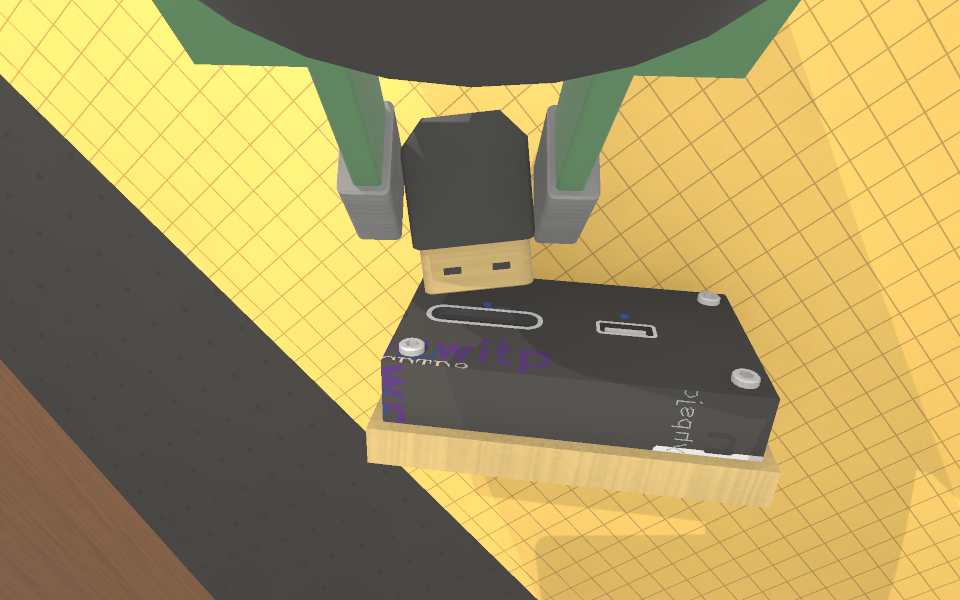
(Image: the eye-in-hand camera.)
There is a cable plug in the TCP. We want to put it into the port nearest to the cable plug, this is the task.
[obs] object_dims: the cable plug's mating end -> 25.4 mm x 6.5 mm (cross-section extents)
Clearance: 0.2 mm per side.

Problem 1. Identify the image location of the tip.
(479, 286)
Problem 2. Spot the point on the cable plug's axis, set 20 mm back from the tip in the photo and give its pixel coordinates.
(470, 201)
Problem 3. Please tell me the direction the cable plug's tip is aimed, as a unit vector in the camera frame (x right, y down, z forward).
[0.11, 0.95, 0.29]
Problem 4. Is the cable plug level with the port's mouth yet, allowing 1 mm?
no
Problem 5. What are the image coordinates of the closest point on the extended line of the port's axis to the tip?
(485, 284)
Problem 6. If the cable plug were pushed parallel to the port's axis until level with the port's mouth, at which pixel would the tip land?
(477, 318)
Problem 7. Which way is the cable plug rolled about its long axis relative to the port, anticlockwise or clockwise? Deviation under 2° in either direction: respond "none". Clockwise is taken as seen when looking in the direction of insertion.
anticlockwise
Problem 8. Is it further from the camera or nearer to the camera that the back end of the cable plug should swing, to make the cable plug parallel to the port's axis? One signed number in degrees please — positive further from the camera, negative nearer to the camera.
-9
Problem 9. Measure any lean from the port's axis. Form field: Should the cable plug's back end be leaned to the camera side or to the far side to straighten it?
The back end should be leaned 9° to the camera side.
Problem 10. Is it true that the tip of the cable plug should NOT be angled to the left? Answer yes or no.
no
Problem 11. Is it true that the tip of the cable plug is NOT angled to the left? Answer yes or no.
yes
